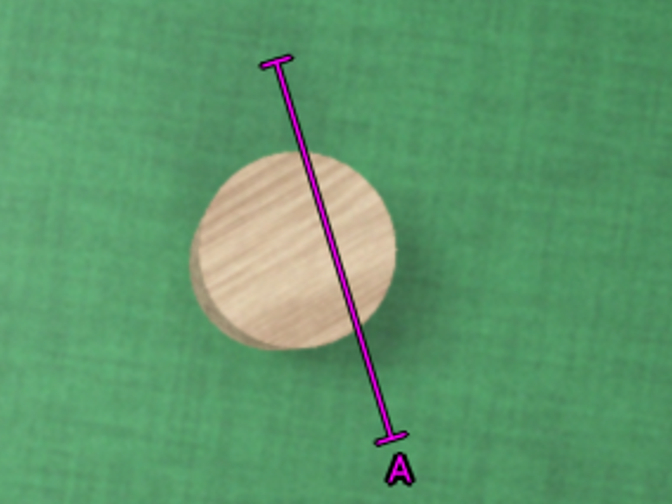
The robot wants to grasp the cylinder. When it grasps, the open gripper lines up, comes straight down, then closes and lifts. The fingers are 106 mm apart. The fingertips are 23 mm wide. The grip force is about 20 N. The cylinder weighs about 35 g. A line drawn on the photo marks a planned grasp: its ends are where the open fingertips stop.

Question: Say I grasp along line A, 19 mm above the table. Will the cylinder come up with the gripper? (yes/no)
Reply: yes
